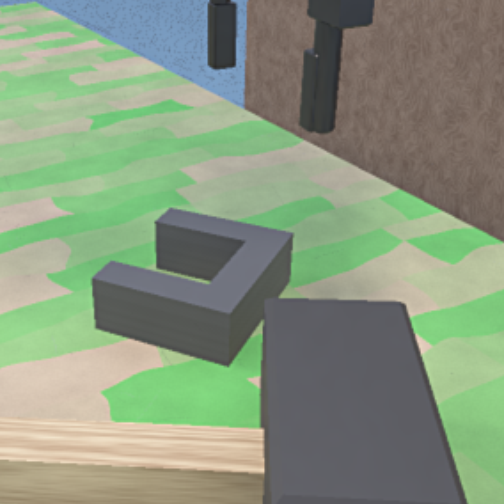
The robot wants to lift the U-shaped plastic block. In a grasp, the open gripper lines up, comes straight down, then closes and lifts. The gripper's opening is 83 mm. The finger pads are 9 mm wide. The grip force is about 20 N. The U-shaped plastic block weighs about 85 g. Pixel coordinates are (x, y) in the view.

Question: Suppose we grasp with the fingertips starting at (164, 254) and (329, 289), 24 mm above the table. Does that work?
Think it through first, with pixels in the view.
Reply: Way in: clear.
The fingers overlap it by 5 mm from their tips.
Width at the pads: 17 mm
Once gripped, the pads press on it head-on.
Weight: about 85 g
Center of mass: (208, 282), 19 mm horizontally from the middle of where it's gripped
The pads can hold that.
Answer: Yes
